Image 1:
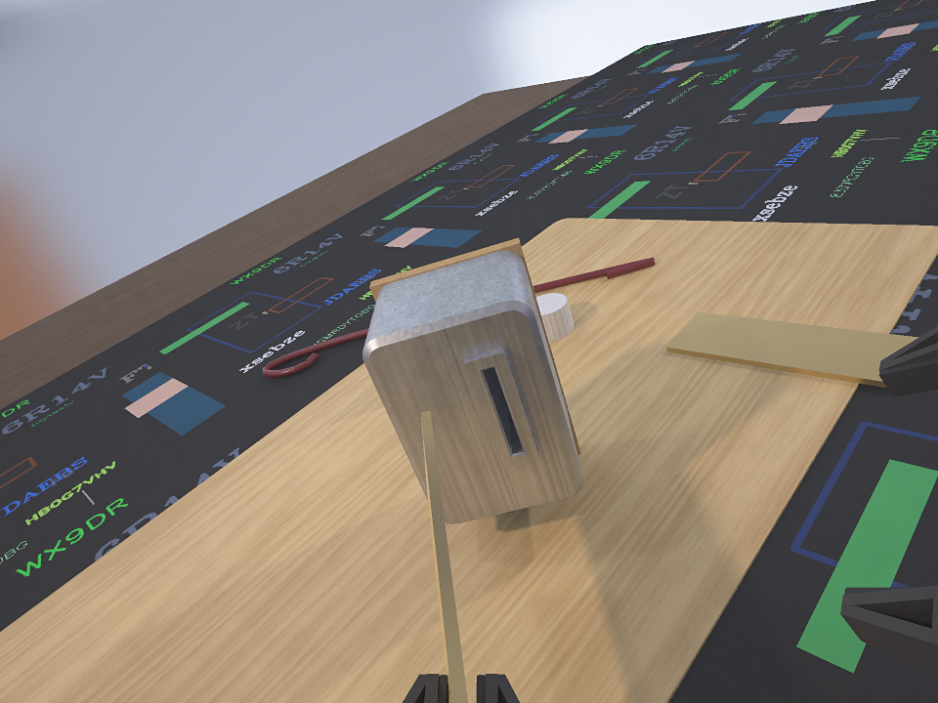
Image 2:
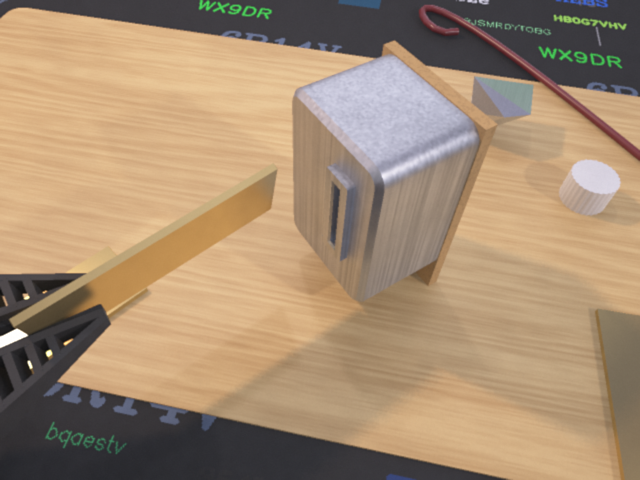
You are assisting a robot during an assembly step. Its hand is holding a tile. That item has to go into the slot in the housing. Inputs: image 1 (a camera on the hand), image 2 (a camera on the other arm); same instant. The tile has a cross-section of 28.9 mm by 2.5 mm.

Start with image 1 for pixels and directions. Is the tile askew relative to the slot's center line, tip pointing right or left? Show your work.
Tip at [428, 454]
50 mm back along its center line: [447, 618]
If it were straight, that would be at [416, 616]
The difference has a component of 30.6 px right
At about 5.03 px/mm, that's 30.6 / 5.03 = 6.1 mm
Its tail end leans asin(6.1 / 50) = 7° that way, so its tip points left
Final answer: Left
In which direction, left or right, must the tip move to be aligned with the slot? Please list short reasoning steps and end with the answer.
Tip at [428, 454], slot at [503, 413]
Gap along the axis ≈ 10.5 mm
Pushed straight in, it lands at [430, 430]
Its miss has a component of 73.5 px left
Scale that way ≈ 3.6 px/mm
Offset = 73.5 / 3.6 = 20.4 mm
Final answer: Right
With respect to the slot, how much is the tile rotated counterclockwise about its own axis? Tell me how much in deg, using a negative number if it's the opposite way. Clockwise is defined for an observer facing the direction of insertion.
-16
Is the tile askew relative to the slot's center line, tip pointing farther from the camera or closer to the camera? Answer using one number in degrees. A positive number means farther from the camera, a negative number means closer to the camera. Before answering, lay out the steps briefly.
If it were straight, the tile would be seen about 39° from end-on
It's seen about 41° from end-on
Its tail end leans 41 - 39 = 2° farther from the camera, so its tip points closer to the camera
Final answer: -2
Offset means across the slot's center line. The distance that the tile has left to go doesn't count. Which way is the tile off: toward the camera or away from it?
Away from the camera, 5.5 mm.
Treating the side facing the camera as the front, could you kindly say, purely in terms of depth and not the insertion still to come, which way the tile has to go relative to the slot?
Toward the front
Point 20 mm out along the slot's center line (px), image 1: [508, 460]
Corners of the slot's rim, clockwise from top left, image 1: [482, 371], [494, 368], [523, 452], [512, 455]
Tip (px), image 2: [272, 187]
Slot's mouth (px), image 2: [333, 217]
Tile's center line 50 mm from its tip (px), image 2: [139, 268]
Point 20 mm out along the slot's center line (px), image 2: [279, 244]
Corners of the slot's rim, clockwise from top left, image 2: [332, 183], [338, 190], [333, 248], [328, 241]
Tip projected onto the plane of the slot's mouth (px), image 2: [299, 175]
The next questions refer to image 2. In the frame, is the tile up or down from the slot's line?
It's up from the line in the frame.
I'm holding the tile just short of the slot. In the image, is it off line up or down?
up
